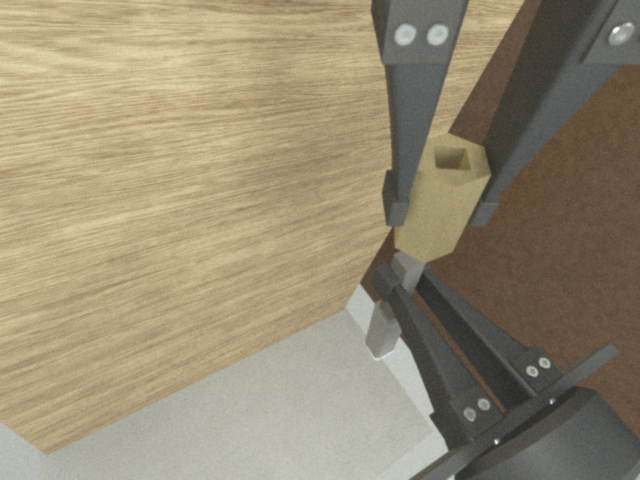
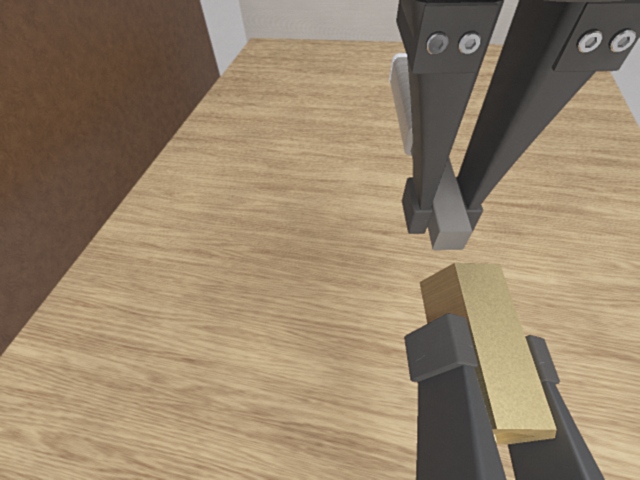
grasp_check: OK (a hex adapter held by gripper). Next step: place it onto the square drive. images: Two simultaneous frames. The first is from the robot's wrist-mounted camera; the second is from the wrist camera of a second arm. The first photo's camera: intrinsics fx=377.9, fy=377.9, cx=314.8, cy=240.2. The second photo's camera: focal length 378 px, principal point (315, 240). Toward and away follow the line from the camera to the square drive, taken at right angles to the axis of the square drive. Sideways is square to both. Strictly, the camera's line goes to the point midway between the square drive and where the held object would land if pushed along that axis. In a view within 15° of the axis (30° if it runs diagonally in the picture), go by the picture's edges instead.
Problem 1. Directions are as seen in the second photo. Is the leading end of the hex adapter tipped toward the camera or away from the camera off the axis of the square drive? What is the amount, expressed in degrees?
0°
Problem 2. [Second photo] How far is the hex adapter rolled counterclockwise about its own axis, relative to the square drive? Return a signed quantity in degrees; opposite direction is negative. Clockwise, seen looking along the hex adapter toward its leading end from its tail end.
-35
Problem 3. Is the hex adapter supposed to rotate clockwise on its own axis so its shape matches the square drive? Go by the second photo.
no
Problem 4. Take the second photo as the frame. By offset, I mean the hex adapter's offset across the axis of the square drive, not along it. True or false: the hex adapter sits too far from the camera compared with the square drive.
False
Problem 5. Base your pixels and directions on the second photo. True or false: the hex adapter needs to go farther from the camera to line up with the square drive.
True
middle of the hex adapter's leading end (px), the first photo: (422, 237)
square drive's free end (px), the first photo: (409, 258)
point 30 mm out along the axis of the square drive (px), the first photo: (422, 222)
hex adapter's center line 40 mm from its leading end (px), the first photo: (444, 177)
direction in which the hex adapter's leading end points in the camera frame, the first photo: [0.00, 0.60, 0.80]
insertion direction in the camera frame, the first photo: [0.00, 0.60, 0.80]
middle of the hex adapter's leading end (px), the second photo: (461, 282)
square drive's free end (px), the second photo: (451, 241)
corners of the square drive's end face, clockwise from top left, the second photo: (439, 231), (473, 231), (463, 250), (431, 250)
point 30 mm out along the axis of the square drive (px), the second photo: (470, 311)
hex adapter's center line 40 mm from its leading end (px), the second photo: (492, 400)
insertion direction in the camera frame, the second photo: [0.00, -0.81, 0.58]
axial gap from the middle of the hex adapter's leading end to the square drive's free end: 19.7 mm
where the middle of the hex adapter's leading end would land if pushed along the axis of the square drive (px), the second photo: (450, 238)
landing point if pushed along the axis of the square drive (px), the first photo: (413, 259)
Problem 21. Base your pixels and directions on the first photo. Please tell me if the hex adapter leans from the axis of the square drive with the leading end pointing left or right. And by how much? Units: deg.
0°
